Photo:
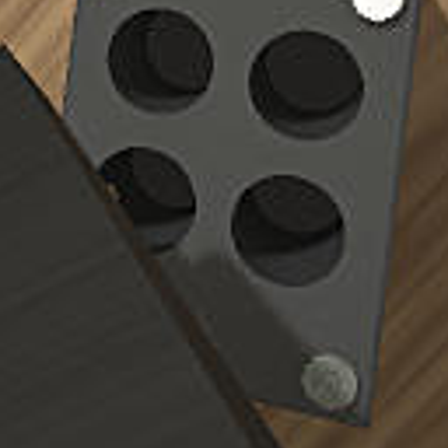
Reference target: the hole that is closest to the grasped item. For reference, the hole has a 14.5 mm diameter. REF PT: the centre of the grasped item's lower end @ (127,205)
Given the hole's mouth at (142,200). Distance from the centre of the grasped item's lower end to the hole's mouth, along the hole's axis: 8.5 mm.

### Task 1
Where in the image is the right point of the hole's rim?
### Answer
(195,204)
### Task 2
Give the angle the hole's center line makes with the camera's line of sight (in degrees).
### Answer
14°
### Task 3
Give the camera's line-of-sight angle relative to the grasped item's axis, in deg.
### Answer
26°
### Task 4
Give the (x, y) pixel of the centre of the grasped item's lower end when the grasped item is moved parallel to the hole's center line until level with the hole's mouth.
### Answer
(137,194)
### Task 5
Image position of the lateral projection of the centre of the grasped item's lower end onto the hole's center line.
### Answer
(131,212)
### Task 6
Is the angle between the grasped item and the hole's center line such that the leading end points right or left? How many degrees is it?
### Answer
Can't tell exactly from this view: somewhere between 7° left and 37° right. A closer look or another angle would help.
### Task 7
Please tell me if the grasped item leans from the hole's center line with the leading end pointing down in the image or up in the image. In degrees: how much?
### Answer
Hard to tell from this view: somewhere between 13° up and 31° down. I'd look again from closer, or from another side.
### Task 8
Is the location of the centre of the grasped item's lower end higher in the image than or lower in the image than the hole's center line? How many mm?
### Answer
higher, 0.8 mm
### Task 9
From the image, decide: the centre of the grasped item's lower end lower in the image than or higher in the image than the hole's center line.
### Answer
higher
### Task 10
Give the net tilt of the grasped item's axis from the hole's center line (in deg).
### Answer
24°
